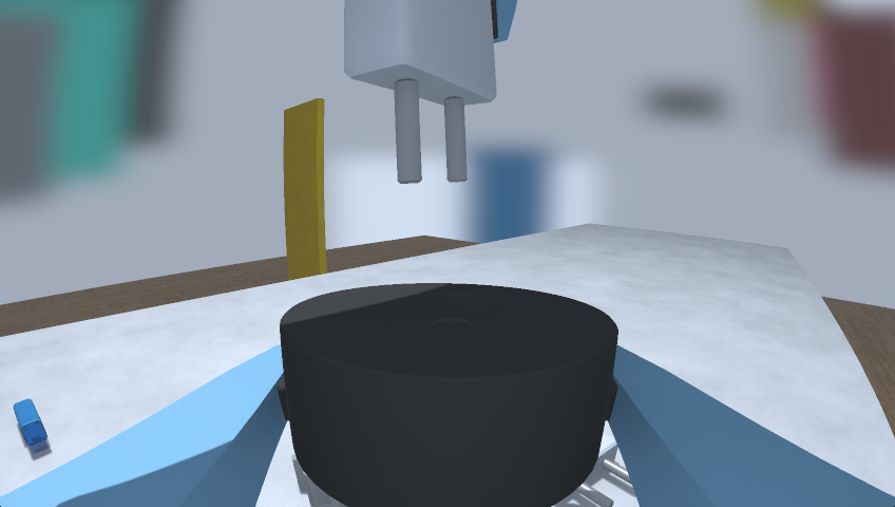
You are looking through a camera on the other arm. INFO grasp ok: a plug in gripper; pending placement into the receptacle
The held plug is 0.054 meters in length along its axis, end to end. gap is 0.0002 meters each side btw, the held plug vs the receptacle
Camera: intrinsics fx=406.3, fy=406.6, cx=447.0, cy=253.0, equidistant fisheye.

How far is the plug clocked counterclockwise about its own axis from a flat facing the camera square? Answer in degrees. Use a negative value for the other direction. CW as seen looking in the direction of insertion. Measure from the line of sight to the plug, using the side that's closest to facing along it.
-29
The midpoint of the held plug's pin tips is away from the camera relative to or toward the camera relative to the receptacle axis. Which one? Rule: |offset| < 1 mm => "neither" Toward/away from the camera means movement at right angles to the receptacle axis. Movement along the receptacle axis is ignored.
away
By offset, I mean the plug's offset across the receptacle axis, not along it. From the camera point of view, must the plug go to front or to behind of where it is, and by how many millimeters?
To front, 14.4 mm
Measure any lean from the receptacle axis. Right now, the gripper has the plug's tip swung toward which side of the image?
Right
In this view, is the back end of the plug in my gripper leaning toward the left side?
Yes
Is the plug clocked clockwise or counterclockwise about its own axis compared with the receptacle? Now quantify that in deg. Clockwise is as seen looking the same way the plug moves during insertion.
22 degrees clockwise
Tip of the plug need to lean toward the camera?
Yes
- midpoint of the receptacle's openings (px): [457, 307]
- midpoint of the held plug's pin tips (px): [436, 182]
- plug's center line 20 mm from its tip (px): [432, 83]
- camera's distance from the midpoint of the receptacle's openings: 6.8 cm
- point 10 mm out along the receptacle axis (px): [458, 247]
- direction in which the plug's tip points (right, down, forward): [0.04, 0.99, 0.17]
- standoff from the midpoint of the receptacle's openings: 21.5 mm
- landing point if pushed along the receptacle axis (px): [434, 290]
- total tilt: 5 degrees
